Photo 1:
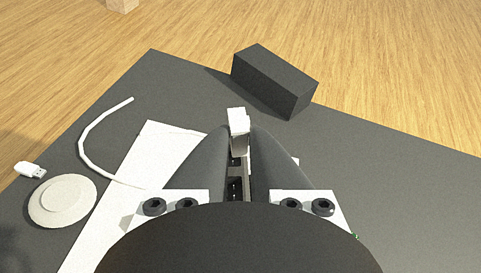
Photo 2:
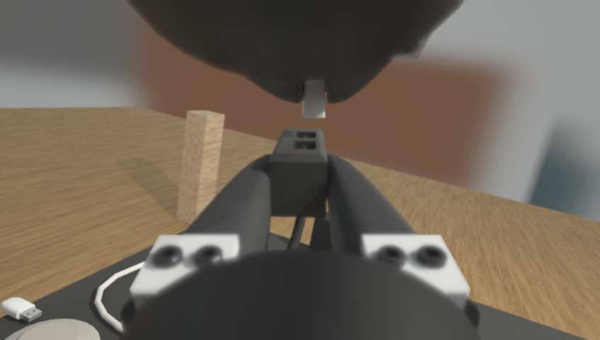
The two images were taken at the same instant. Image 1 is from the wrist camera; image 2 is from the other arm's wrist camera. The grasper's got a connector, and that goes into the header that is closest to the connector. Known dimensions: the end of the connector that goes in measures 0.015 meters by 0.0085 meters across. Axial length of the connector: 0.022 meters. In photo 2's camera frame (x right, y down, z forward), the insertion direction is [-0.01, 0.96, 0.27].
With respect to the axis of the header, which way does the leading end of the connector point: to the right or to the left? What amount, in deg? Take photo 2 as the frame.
0.0°

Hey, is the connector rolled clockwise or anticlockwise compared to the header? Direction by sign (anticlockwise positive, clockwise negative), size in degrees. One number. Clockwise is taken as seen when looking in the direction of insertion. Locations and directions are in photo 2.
5.7

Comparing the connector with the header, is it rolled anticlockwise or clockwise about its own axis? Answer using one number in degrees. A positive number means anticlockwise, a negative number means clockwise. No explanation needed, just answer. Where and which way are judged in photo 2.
5.7

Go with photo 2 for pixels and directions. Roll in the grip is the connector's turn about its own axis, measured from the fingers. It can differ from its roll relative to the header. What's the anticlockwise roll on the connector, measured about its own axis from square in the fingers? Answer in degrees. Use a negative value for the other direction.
8.3

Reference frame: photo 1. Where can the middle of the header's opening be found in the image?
(232, 155)

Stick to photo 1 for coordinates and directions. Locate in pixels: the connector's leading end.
(238, 146)

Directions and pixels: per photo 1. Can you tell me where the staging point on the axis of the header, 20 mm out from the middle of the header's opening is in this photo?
(232, 132)

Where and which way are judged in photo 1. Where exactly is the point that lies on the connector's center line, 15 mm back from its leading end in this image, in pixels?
(238, 128)

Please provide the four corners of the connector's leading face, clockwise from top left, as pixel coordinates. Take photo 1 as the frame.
(228, 136), (243, 135), (247, 156), (232, 158)

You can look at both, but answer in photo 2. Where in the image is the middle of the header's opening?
(305, 134)

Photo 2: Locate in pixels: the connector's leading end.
(312, 115)

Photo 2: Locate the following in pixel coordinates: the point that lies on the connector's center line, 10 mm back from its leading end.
(313, 92)

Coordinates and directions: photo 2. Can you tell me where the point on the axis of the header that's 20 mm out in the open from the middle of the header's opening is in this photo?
(305, 88)

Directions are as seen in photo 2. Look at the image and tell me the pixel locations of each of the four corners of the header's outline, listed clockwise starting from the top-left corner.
(295, 131), (315, 131), (315, 138), (294, 137)

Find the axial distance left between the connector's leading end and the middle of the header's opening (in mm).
8

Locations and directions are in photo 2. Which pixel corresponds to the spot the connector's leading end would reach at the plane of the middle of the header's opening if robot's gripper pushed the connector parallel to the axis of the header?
(312, 134)

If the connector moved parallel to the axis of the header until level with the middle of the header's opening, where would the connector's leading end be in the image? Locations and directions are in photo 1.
(238, 154)
